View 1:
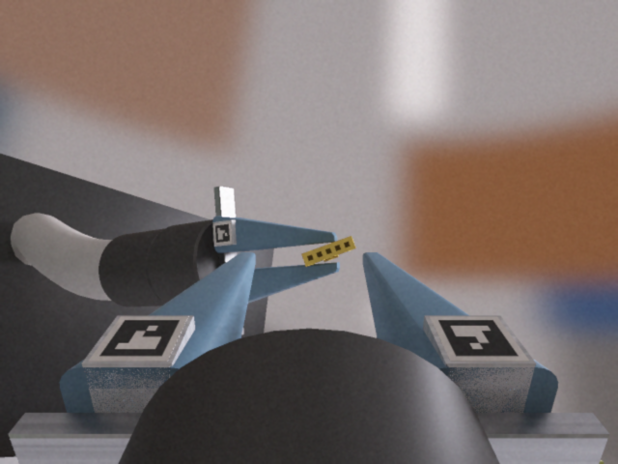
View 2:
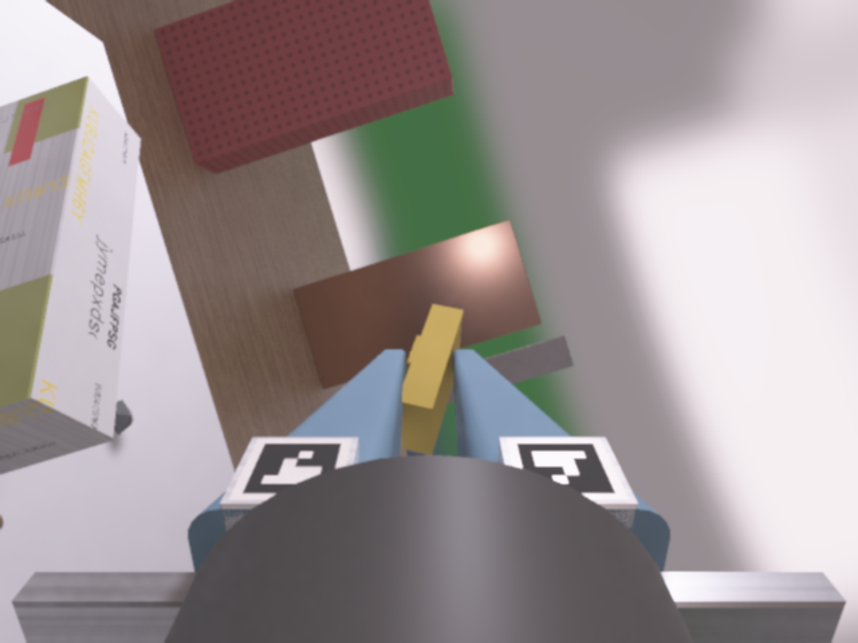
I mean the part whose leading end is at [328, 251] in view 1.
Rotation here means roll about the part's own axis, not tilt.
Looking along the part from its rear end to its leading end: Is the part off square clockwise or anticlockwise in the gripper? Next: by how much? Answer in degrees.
clockwise, 15°
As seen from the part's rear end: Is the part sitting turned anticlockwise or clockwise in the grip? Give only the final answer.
clockwise
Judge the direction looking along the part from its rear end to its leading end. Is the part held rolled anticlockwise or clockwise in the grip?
clockwise
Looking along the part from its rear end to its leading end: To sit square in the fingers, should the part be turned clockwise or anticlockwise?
anticlockwise
